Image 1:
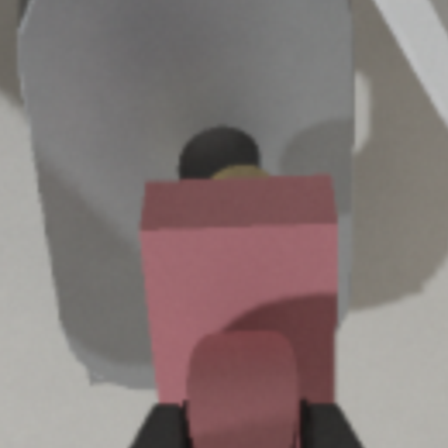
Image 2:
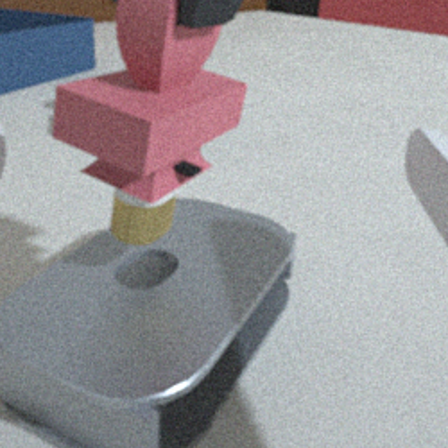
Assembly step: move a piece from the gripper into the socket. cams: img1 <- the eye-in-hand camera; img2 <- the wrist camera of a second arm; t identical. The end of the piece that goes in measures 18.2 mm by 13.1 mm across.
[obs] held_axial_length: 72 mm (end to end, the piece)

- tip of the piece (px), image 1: (243, 212)
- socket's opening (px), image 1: (220, 178)
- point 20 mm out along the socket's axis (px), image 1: (239, 238)
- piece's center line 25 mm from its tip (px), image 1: (244, 304)
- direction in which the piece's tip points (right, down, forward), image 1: [0.02, -0.58, 0.81]
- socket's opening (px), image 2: (147, 268)
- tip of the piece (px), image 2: (141, 227)
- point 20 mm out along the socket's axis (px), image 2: (146, 200)
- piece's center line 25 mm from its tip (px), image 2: (154, 140)
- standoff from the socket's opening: 11.4 mm
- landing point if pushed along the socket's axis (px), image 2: (141, 265)
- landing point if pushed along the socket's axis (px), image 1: (233, 179)
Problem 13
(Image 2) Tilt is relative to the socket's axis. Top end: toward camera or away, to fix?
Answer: away
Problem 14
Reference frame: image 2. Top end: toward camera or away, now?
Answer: toward
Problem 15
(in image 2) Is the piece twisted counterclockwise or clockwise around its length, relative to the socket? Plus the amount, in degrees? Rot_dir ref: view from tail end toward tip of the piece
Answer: 0°
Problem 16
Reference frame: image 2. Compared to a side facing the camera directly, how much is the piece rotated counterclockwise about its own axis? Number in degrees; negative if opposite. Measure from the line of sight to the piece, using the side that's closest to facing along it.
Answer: -31
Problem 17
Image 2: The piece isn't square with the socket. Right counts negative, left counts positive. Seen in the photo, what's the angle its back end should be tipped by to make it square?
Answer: 8°
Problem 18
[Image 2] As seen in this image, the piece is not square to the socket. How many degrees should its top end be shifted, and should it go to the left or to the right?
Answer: 8 degrees, to the left
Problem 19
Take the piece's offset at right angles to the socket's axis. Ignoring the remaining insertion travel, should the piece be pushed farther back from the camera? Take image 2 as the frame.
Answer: No.
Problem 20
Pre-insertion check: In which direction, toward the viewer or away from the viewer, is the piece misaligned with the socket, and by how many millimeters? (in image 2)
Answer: Away from the viewer, 1.5 mm
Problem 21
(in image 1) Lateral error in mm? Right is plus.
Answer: 1.9 mm
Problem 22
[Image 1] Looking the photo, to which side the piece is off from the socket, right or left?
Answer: Right
